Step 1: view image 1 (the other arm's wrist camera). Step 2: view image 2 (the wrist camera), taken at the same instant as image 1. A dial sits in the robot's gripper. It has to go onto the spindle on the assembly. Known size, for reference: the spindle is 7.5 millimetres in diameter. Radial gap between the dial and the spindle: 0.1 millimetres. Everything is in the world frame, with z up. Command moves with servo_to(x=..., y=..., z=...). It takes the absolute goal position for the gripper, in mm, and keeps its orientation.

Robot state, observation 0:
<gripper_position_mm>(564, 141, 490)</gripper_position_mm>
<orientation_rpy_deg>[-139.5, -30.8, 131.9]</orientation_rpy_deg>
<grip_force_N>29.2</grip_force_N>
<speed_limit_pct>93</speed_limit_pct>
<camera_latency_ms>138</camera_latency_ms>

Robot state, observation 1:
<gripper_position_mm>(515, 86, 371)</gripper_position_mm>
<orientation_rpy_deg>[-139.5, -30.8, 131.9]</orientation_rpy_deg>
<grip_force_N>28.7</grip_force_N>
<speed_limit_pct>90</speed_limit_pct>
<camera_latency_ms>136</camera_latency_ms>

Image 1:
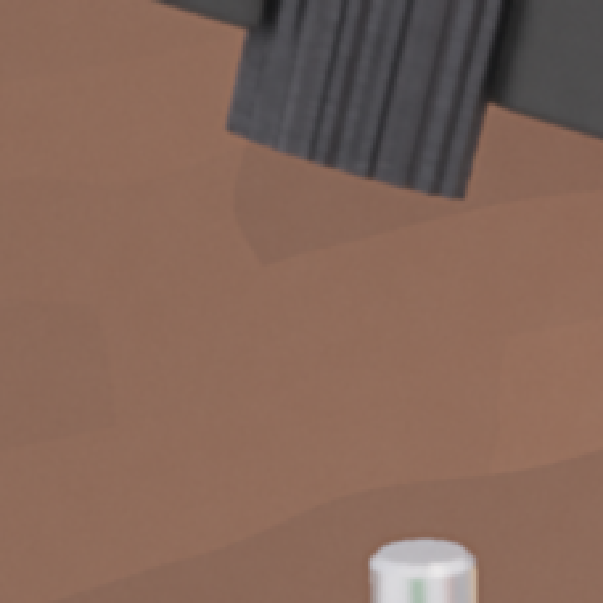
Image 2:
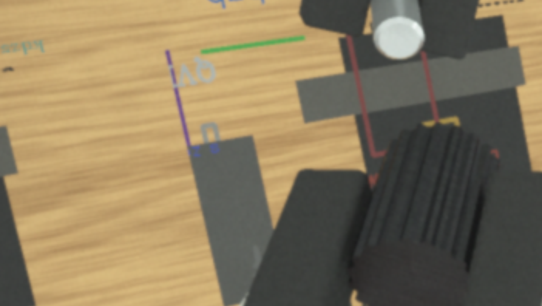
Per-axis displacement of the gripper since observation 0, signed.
(-49, -55, -119)
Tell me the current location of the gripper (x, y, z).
(515, 86, 371)
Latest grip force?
28.7 N
